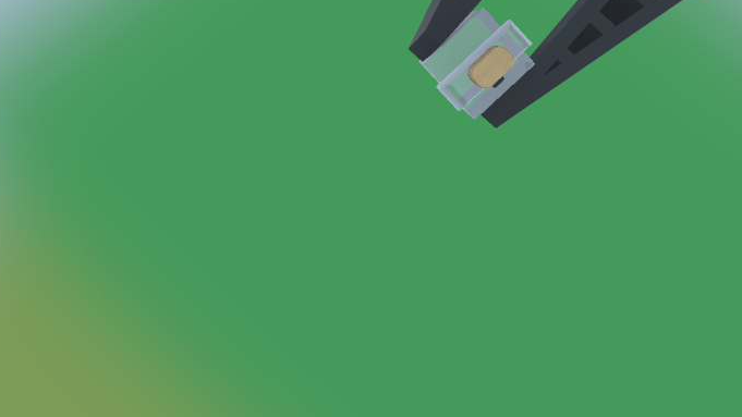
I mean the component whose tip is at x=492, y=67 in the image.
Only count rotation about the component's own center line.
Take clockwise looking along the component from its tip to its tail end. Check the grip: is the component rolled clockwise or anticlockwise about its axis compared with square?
Clockwise
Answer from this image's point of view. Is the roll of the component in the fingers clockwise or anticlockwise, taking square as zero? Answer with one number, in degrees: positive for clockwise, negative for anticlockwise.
5
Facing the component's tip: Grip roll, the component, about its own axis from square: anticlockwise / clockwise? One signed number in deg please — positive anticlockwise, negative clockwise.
-5
